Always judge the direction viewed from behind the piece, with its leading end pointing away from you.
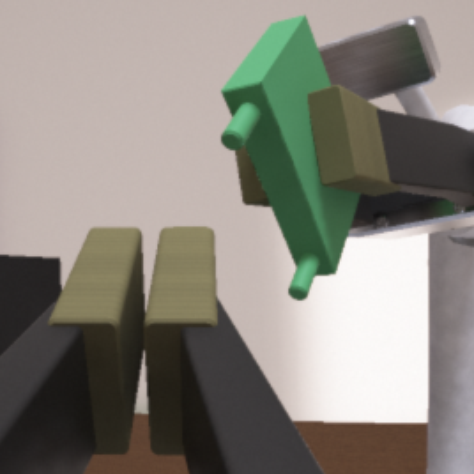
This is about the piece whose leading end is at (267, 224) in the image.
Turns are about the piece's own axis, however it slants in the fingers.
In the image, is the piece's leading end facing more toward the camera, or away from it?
Toward
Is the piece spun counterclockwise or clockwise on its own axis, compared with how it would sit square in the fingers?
Counterclockwise
